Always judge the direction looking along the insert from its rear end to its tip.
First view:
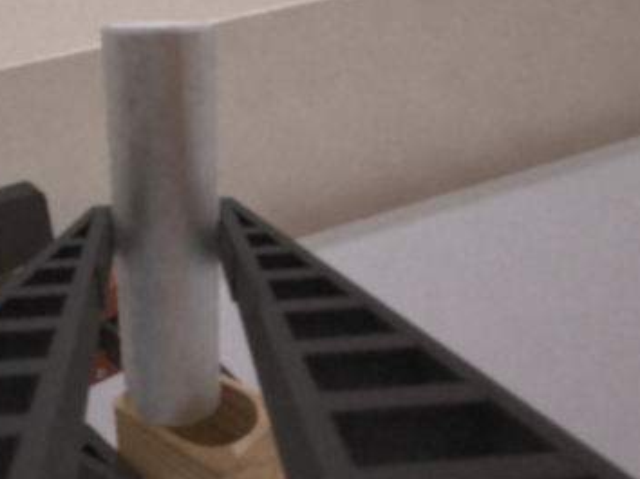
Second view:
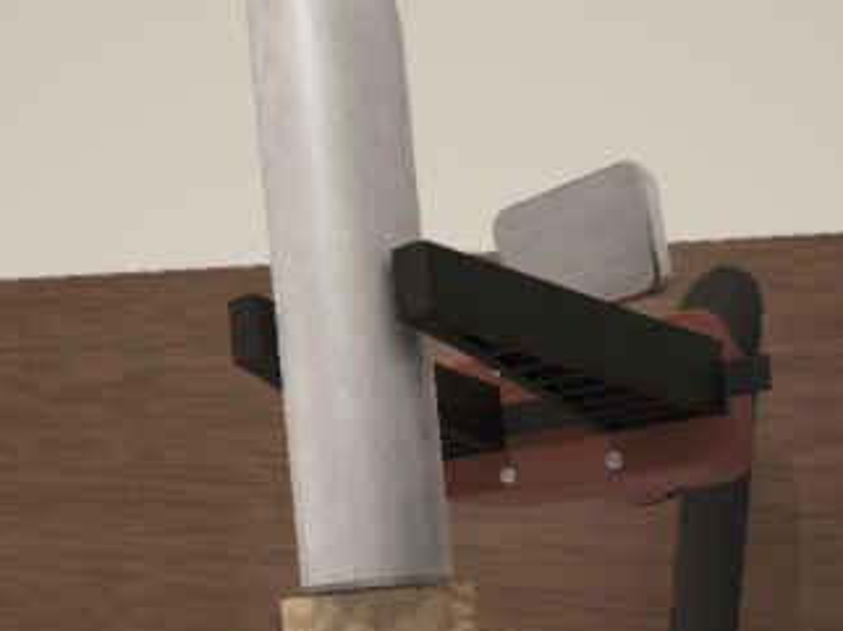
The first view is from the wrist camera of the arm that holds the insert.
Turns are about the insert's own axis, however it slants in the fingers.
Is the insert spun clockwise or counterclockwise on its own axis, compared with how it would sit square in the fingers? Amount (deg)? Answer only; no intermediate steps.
Counterclockwise, 16 degrees
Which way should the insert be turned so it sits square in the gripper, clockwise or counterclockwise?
Clockwise
